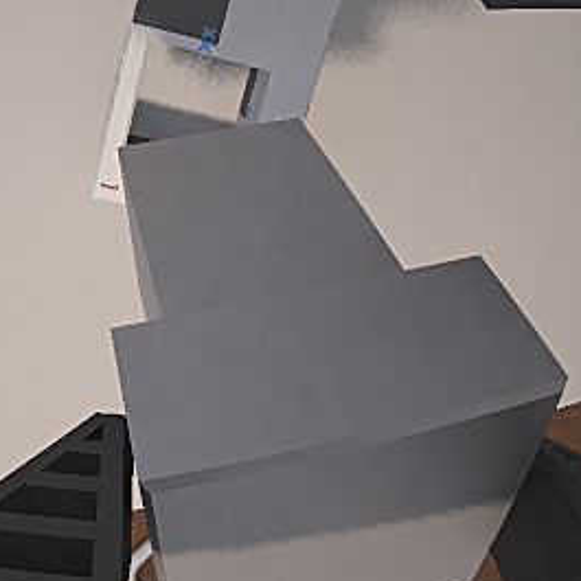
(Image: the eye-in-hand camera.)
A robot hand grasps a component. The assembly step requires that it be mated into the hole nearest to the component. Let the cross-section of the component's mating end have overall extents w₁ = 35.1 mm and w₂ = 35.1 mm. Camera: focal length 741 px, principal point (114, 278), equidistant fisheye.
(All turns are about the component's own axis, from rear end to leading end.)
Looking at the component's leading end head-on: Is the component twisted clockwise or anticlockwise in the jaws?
clockwise
